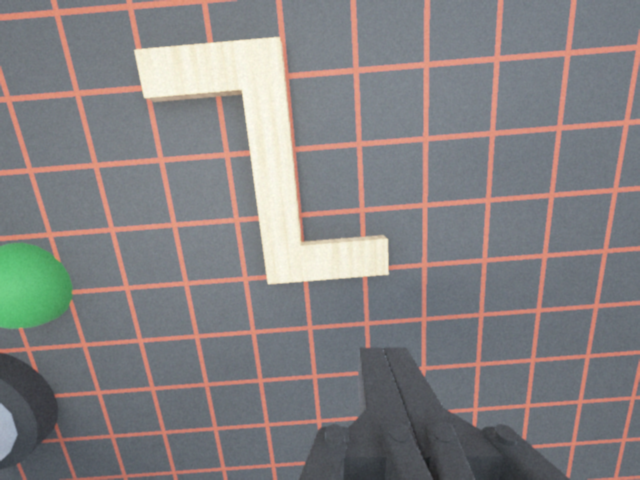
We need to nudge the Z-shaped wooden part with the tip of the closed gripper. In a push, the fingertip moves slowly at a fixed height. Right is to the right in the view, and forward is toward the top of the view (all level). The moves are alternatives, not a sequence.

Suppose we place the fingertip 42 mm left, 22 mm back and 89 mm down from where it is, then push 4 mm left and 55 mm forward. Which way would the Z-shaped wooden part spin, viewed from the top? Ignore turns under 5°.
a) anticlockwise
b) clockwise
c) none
c

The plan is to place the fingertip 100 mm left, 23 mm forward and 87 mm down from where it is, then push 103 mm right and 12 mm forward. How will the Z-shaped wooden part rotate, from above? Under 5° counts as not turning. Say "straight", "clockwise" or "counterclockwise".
counterclockwise

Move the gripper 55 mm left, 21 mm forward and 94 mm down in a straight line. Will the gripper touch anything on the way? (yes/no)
yes

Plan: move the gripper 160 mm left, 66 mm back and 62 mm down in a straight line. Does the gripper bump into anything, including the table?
No

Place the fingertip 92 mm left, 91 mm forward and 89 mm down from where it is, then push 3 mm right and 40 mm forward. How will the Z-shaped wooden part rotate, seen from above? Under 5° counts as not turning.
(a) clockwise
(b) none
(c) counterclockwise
a

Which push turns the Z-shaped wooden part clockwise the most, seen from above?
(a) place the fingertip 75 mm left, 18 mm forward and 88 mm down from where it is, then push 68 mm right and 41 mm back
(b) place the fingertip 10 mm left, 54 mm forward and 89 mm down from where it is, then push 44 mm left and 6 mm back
(b)

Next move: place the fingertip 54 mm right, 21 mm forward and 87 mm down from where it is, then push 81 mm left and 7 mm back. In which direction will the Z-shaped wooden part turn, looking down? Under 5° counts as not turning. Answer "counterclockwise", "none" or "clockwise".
clockwise

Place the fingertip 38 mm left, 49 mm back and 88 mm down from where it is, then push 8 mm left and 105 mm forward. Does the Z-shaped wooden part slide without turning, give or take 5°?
Yes.

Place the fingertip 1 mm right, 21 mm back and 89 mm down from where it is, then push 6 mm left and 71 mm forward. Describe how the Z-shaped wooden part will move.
It slides, and turns counterclockwise by about 15° (seen from above).
